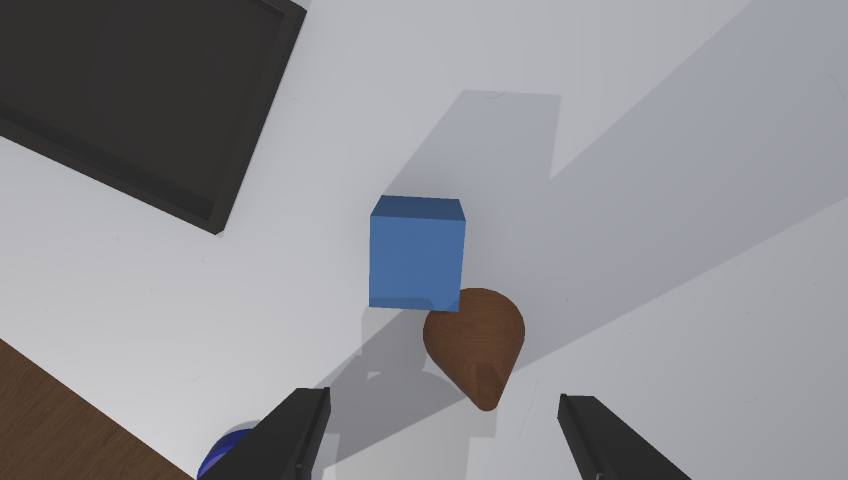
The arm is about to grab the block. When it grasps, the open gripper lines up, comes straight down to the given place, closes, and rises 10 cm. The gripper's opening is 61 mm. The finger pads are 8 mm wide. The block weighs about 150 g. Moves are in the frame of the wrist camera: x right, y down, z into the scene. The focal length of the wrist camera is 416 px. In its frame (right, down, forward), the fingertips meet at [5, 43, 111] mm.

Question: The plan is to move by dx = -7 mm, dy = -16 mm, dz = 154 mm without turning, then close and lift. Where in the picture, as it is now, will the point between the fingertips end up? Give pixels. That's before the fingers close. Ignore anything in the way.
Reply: [421, 283]

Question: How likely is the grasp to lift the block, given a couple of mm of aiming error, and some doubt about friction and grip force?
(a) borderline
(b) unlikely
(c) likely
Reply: a

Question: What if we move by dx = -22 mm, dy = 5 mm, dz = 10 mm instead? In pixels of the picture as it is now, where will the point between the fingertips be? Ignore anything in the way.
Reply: [366, 404]

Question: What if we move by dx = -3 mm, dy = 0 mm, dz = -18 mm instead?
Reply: [433, 432]

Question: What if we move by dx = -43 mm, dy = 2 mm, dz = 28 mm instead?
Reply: [310, 374]

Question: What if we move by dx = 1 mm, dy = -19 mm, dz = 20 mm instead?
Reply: [445, 315]

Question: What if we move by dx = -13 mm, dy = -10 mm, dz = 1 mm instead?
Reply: [394, 364]

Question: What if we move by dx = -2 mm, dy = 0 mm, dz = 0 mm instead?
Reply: [437, 402]

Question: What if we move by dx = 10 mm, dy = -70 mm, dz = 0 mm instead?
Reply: [479, 142]
